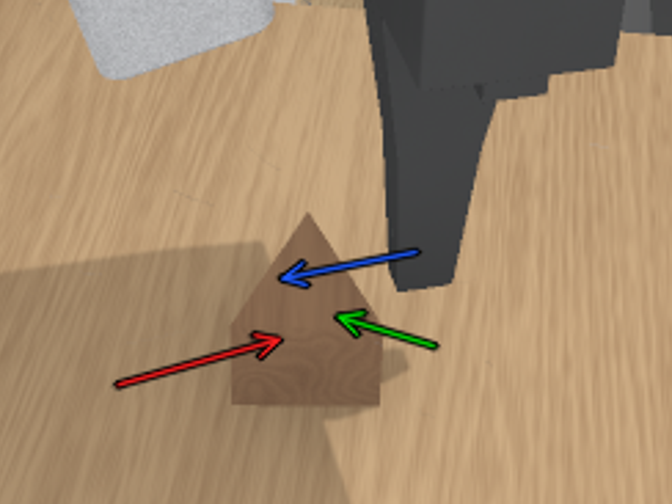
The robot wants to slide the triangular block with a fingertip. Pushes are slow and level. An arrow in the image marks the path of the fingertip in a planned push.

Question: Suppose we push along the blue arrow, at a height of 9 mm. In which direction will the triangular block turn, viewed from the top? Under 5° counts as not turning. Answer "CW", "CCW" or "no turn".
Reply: CCW
